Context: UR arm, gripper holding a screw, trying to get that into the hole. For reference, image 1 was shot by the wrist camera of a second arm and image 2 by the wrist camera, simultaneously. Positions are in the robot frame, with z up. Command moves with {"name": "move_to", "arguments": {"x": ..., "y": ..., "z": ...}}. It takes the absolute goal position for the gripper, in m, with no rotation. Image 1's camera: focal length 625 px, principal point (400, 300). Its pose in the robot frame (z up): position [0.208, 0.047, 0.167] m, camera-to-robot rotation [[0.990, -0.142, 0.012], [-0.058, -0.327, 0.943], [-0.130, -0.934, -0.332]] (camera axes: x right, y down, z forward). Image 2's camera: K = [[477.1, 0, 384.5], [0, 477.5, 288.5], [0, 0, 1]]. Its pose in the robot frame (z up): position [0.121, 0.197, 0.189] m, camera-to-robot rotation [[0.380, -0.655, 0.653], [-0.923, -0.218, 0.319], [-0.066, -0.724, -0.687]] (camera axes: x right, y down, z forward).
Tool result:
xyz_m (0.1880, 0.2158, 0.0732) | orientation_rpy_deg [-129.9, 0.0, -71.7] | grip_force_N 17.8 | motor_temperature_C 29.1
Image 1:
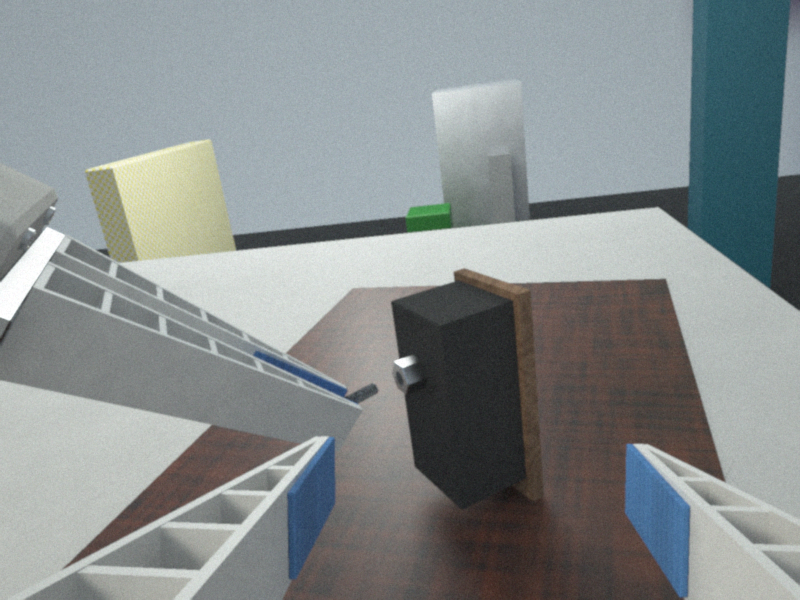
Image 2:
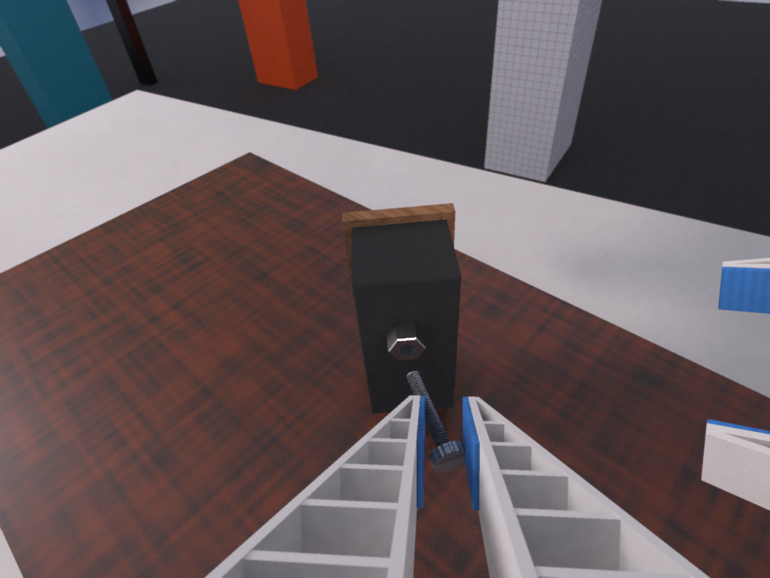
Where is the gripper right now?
(0.1880, 0.2158, 0.0732)
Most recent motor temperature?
29.1 C
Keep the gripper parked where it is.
{"name": "move_to", "arguments": {"x": 0.1880, "y": 0.2158, "z": 0.0732}}
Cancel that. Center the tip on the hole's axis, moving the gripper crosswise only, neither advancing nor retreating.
{"name": "move_to", "arguments": {"x": 0.1877, "y": 0.2165, "z": 0.0728}}
